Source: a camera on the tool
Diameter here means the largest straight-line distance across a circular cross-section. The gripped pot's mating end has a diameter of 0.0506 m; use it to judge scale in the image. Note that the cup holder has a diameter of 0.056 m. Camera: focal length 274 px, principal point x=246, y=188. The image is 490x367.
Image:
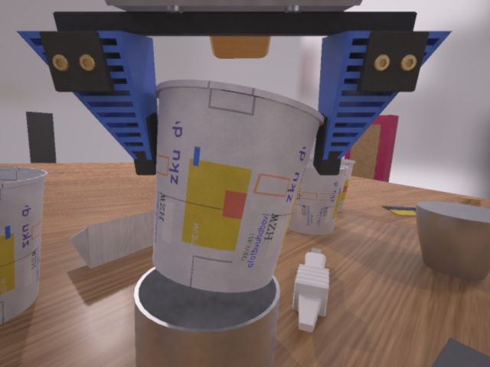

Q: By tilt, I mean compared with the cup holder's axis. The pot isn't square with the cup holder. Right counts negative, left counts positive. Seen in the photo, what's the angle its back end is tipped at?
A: -8°
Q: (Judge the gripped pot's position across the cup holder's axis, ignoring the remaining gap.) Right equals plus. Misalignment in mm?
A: 2 mm
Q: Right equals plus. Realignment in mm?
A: -2 mm
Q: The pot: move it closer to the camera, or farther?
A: Closer
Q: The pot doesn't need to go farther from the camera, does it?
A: No, it doesn't.
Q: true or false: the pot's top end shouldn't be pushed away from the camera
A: true
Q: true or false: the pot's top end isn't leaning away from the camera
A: false
